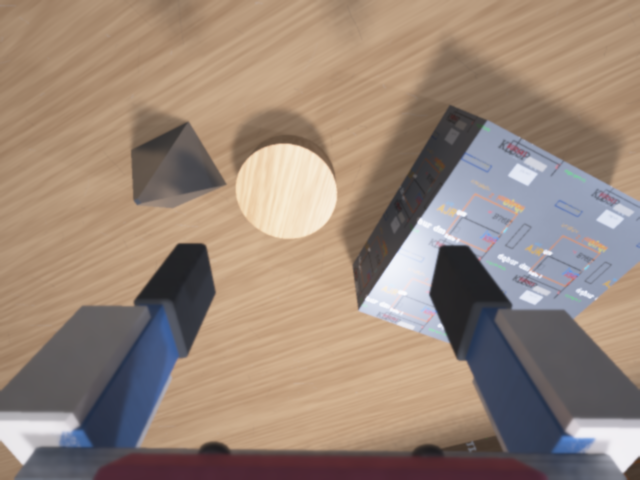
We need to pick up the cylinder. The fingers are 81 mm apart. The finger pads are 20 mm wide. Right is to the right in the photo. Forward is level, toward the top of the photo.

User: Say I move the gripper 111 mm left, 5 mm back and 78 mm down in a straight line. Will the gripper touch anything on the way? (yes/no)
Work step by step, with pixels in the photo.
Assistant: Path of the gripper's tip: [322, 270] to [134, 199]
Height above the table: 136 mm to 57 mm
Nothing is in the way.
Answer: no
